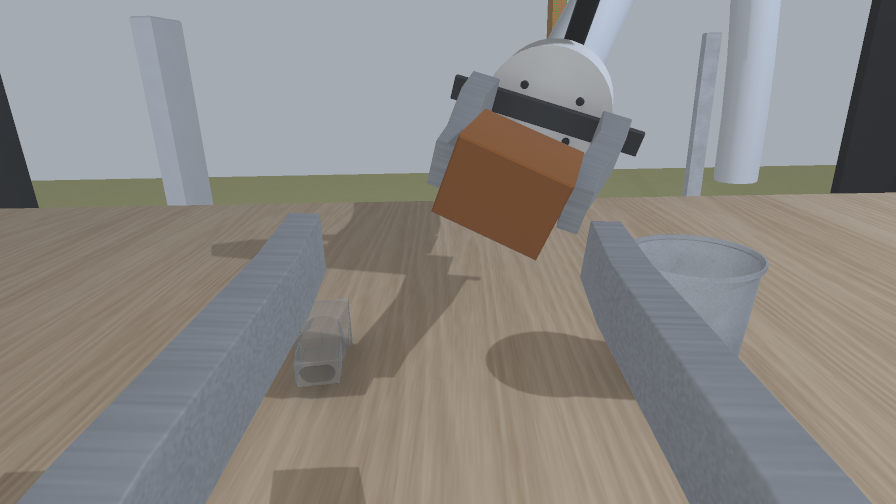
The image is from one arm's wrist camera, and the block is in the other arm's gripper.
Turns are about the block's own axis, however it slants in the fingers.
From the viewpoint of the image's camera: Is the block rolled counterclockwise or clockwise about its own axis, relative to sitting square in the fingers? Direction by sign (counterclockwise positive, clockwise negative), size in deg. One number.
-6
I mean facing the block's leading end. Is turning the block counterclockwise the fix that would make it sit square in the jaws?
yes
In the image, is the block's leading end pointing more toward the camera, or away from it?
toward
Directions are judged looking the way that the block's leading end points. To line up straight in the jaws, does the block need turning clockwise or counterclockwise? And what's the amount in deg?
clockwise, 6 degrees
